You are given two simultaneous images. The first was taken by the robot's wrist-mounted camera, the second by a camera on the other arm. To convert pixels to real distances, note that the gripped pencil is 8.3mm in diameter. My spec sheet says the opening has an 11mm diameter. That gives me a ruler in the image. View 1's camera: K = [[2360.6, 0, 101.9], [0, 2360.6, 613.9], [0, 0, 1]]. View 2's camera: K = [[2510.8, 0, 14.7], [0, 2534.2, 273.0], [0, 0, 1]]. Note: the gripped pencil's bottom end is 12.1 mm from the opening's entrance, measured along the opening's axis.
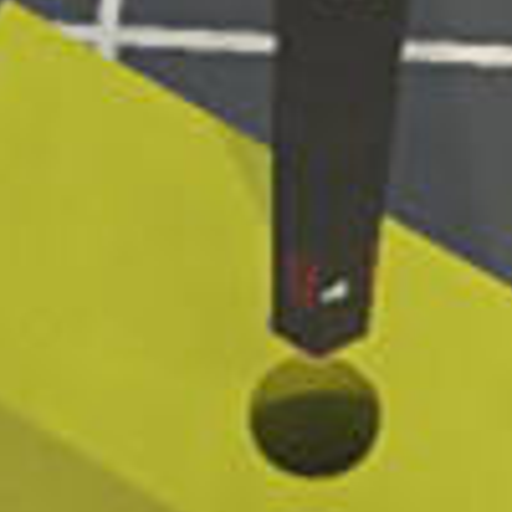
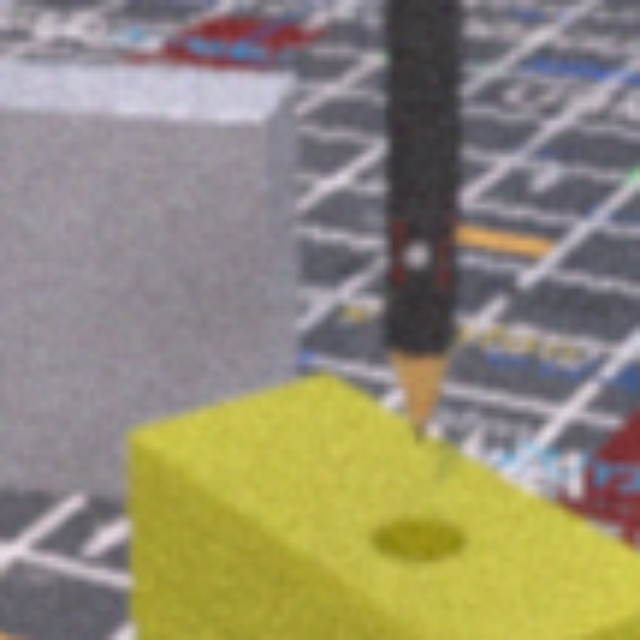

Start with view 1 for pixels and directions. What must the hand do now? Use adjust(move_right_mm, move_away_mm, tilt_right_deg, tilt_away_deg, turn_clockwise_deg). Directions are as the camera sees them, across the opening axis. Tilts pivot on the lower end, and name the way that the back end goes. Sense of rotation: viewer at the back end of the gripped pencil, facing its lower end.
adjust(0.1, -0.1, 0, 0, 0)
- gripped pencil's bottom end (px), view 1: (316, 364)
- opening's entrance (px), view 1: (314, 416)
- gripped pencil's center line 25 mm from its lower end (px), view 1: (325, 233)
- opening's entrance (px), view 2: (419, 539)
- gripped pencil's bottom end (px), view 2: (419, 442)
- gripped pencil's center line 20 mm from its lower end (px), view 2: (421, 275)
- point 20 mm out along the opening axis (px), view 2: (421, 377)
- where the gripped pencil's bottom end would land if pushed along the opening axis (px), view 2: (418, 539)
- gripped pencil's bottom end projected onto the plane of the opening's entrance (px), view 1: (312, 415)
